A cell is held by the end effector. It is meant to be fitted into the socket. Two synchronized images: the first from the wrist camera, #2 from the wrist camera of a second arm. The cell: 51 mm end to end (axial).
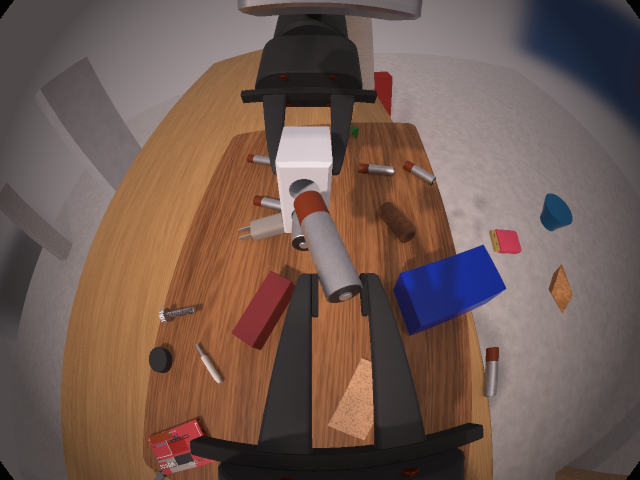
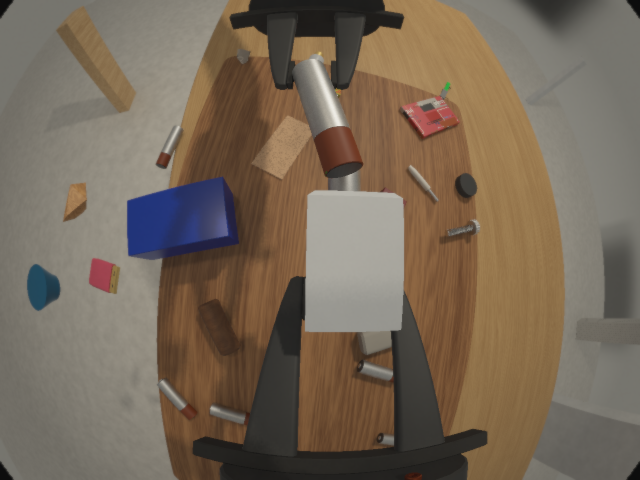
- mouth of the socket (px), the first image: (304, 190)
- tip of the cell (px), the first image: (307, 201)
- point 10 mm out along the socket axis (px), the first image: (303, 204)
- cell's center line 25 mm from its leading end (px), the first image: (324, 241)
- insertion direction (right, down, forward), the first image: [-0.01, -0.80, 0.60]
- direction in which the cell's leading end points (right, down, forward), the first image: [-0.30, -0.76, 0.57]
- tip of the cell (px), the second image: (344, 170)
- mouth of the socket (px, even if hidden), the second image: (349, 203)
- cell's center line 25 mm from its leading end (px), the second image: (324, 113)
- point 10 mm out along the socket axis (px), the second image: (349, 176)
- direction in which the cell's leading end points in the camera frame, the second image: [0.27, 0.96, -0.07]
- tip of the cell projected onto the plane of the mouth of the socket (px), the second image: (344, 200)
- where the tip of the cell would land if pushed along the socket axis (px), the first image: (308, 186)

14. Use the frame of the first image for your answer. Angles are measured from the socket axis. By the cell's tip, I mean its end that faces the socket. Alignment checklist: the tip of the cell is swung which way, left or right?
left

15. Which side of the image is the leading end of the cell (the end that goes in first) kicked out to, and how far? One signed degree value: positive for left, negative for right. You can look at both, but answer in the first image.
17°

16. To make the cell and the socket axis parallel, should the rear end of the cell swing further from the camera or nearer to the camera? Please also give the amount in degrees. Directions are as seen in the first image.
1° further

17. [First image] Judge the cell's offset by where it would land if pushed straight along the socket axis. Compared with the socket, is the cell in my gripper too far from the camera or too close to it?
It's too close to the camera.

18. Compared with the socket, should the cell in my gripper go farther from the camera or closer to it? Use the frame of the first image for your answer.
It should go farther from the camera.
